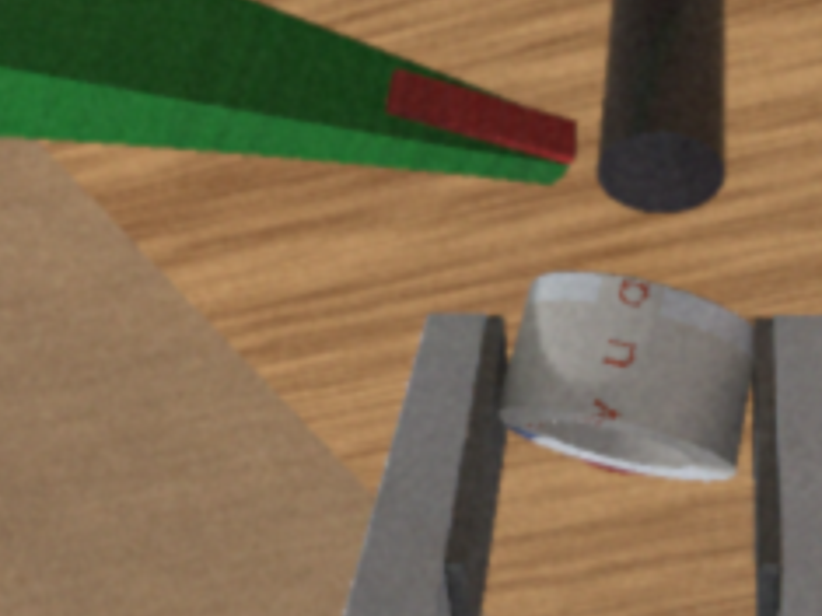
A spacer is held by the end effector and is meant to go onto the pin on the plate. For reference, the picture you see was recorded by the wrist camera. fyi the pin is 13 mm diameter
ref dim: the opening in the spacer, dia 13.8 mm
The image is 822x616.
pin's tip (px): (660, 174)
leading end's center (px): (644, 311)
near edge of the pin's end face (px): (663, 132)
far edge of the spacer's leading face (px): (649, 341)
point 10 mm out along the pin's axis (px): (657, 264)
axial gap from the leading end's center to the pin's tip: 15.2 mm
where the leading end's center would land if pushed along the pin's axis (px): (651, 170)
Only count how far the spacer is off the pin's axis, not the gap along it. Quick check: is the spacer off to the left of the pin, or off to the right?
It's off to the left.
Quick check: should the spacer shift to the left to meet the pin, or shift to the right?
It should shift to the right.
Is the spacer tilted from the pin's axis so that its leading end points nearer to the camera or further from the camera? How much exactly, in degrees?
nearer, 18°
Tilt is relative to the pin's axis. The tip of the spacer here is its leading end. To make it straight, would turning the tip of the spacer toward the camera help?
No
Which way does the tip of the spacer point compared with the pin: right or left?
Right
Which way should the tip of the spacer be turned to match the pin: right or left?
Left
